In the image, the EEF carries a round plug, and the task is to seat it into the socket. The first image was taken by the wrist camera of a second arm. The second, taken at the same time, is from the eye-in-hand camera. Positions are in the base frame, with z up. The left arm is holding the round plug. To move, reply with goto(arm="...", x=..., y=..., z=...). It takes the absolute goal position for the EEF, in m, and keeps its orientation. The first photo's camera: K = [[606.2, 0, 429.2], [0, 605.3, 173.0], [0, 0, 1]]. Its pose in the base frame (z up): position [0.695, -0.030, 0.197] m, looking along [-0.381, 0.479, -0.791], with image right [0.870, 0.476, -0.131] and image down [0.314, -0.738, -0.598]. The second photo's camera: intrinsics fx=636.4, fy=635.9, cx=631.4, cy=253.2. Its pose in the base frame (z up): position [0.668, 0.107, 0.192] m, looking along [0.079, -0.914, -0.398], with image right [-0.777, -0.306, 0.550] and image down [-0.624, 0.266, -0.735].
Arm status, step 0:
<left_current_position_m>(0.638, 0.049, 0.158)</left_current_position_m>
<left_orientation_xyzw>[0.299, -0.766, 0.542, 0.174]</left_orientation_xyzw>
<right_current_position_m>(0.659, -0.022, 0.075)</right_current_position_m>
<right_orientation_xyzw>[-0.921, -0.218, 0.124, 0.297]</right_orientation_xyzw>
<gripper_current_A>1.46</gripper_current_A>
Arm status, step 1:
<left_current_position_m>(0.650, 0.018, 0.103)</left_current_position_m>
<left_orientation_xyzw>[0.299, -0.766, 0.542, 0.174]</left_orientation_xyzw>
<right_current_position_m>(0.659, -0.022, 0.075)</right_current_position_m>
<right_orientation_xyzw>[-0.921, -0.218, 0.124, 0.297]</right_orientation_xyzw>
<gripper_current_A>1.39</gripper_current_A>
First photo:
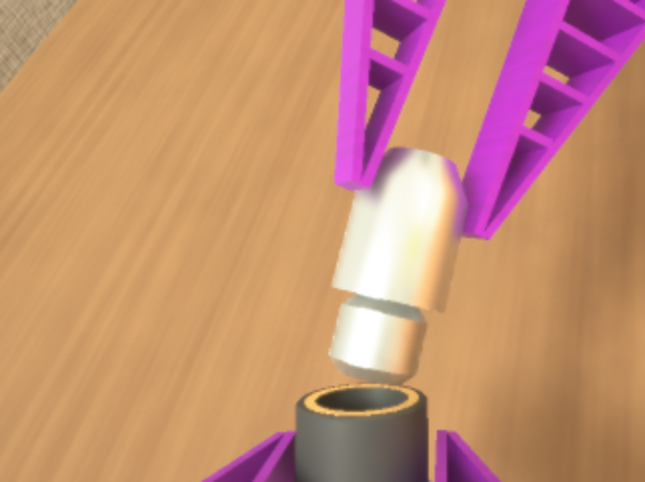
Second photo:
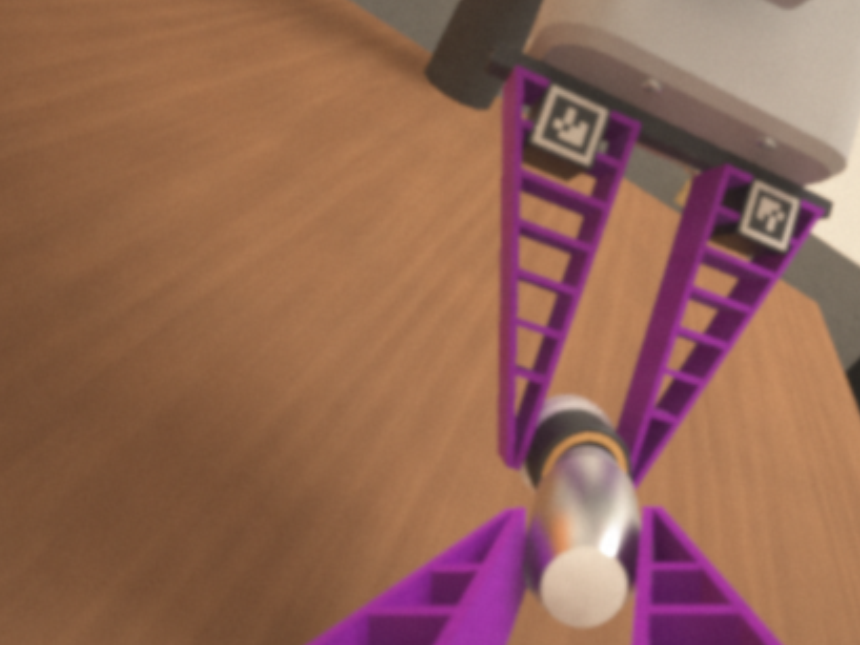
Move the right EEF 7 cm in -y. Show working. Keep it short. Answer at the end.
Now at (0.659, -0.022, 0.075)
Move by (0.000, -0.070, 0.000)
x: 0.659 + 0.000 = 0.659
y: -0.022 - 0.070 = -0.092
z: 0.075 + 0.000 = 0.075
Answer: goto(arm="right", x=0.659, y=-0.092, z=0.075)

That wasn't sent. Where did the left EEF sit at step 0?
(0.638, 0.049, 0.158)
